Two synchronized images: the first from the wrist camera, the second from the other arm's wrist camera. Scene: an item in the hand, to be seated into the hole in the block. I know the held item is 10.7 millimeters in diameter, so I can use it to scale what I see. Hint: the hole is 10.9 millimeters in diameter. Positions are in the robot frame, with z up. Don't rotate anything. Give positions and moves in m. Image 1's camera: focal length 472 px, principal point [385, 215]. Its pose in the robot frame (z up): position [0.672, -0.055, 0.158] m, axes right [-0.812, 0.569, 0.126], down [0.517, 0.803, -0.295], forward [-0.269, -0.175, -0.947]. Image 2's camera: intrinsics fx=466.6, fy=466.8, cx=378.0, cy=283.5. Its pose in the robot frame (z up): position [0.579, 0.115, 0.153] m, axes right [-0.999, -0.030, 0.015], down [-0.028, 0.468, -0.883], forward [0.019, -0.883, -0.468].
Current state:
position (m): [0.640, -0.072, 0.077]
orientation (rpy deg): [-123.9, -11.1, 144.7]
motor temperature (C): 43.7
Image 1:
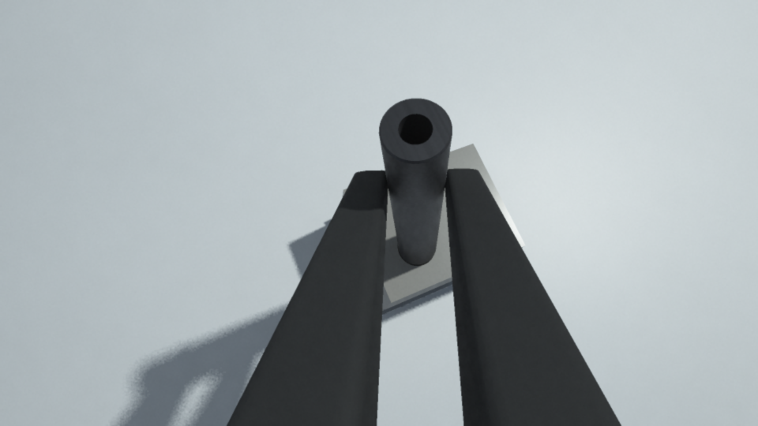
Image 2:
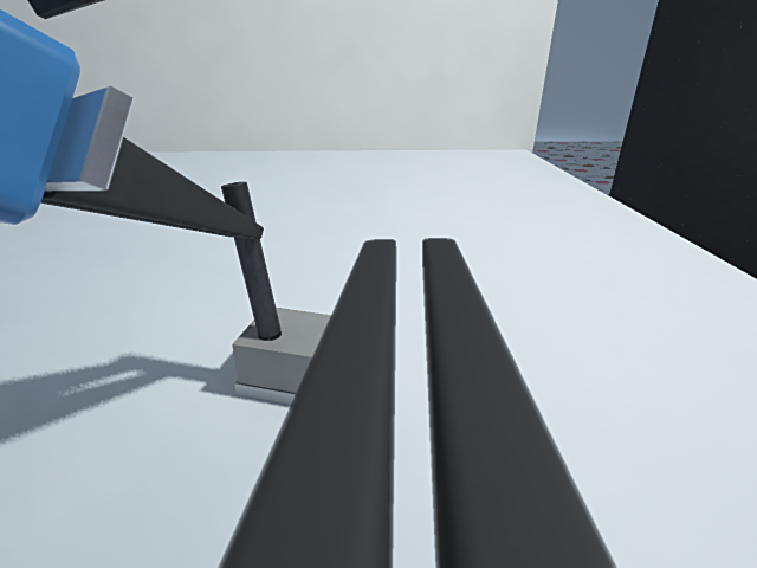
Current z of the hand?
0.077 m
